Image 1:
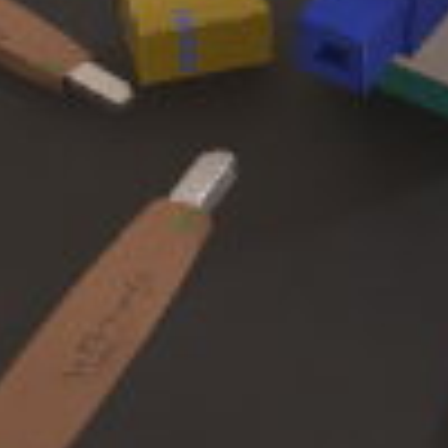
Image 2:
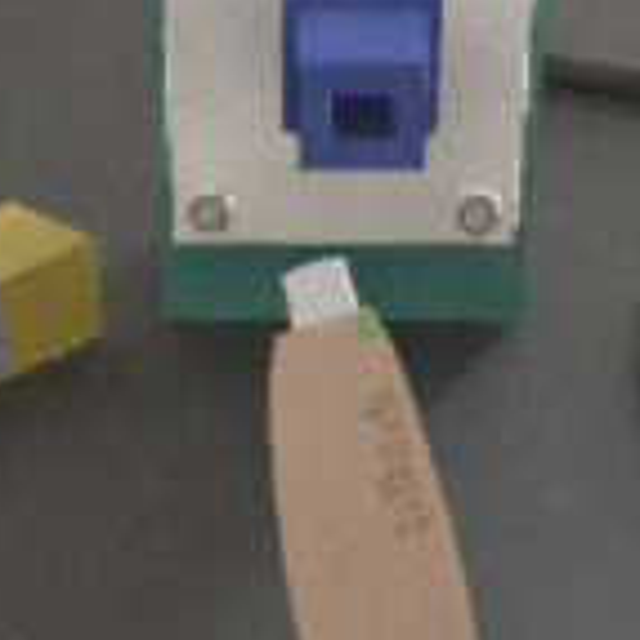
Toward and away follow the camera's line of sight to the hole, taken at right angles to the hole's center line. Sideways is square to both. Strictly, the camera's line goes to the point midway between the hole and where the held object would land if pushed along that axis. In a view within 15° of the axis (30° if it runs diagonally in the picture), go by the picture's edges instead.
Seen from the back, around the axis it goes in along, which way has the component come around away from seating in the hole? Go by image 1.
Counterclockwise
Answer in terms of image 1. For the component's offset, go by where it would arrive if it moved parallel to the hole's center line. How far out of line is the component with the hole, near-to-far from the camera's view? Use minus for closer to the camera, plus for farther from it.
+6.6 mm
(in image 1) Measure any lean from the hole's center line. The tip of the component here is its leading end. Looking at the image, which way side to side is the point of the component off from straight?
Left
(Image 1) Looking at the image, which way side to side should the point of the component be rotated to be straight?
Right
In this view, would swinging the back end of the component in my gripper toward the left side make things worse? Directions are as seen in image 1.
No
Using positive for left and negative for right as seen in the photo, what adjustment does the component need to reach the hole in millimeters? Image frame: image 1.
-1.7 mm
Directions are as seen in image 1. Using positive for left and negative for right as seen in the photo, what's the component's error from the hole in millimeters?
+1.7 mm
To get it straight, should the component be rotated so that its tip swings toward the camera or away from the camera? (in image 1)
Toward the camera
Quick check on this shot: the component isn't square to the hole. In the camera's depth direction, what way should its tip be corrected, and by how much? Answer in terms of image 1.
Toward the camera, 3°
